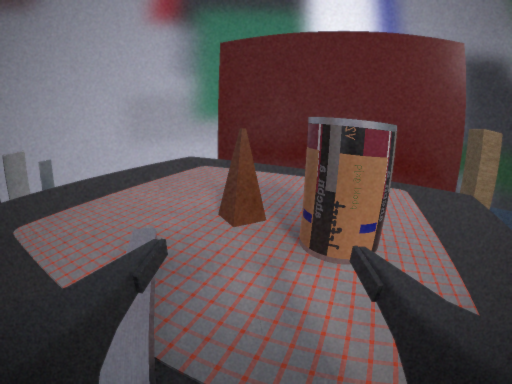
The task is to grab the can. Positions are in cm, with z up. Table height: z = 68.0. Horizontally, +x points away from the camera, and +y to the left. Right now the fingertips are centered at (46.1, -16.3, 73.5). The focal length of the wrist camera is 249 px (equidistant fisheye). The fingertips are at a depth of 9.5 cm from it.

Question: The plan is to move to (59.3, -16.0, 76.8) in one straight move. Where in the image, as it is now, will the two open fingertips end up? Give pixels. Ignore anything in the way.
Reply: (211, 139) and (297, 142)

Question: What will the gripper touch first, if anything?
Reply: The can

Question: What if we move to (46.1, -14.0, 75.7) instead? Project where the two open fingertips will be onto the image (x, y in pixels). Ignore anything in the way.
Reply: (110, 193) and (300, 201)

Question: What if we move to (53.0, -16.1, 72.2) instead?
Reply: (198, 214) and (309, 218)
